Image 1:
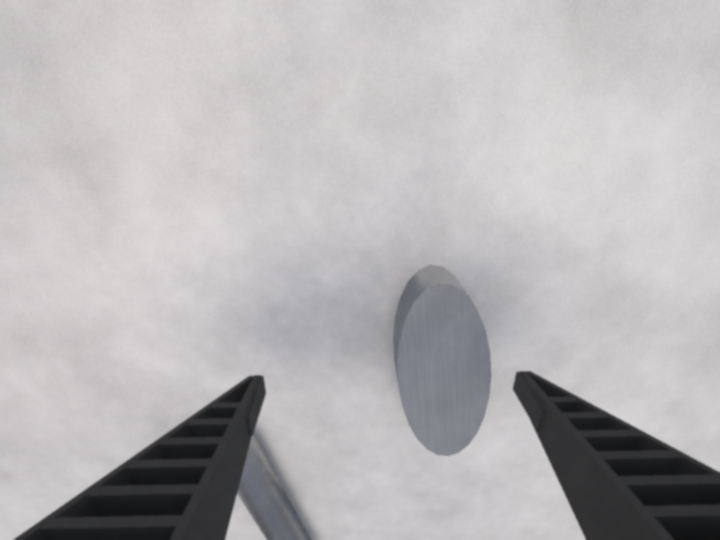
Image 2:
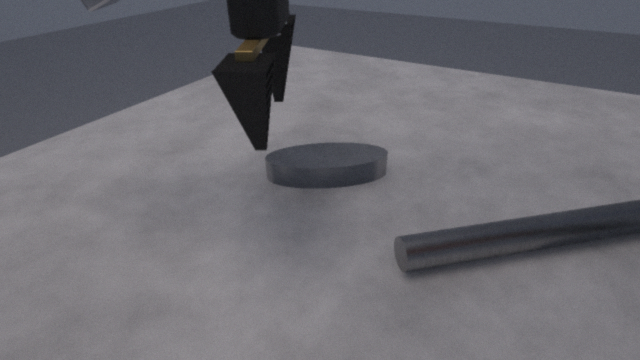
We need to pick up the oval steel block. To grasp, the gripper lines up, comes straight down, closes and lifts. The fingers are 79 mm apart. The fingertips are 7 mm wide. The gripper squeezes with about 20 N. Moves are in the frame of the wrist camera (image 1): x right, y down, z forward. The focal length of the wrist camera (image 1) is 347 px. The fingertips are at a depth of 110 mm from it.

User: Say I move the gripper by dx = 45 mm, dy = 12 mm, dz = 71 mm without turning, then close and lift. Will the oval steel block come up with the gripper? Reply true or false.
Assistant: true
